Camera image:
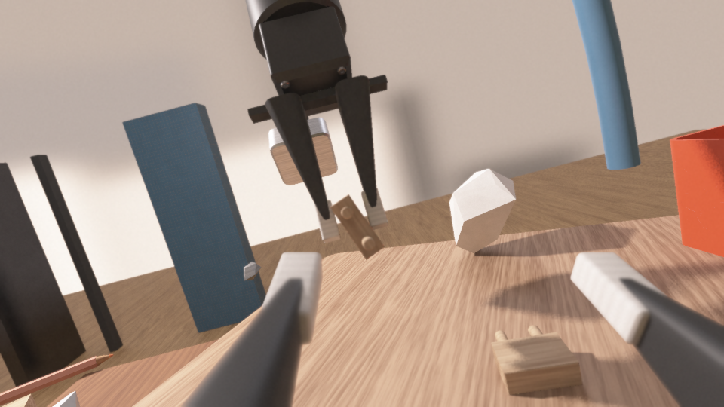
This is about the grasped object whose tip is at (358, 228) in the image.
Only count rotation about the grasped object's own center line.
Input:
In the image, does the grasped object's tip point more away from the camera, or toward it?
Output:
toward
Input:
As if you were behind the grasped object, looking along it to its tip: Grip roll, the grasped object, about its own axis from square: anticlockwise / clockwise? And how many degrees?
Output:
clockwise, 19°
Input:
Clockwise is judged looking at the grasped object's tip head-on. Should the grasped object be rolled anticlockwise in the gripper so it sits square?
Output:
no
